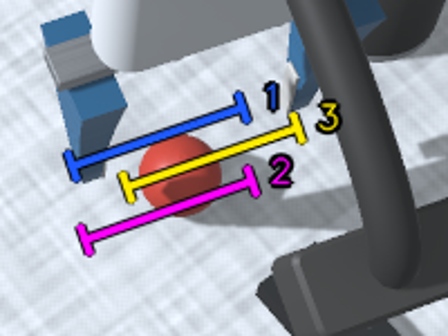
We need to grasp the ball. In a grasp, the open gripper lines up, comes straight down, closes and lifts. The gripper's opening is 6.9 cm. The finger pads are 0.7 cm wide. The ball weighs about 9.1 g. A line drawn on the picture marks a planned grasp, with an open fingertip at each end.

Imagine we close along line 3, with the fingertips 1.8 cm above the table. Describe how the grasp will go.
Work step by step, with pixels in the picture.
Open fingertips: (127, 187) and (297, 127)
Way in: clear.
The fingers overlap it by 1.3 cm from their tips.
Width at the pads: 2.9 cm
Once gripped, the pads press on it about 10° from head-on.
Weight: about 9.1 g
Center of mass: (180, 175), 0.1 cm horizontally from the middle of where it's gripped
The pads can hold that.
Answer: It's held firmly, and lifts cleanly.
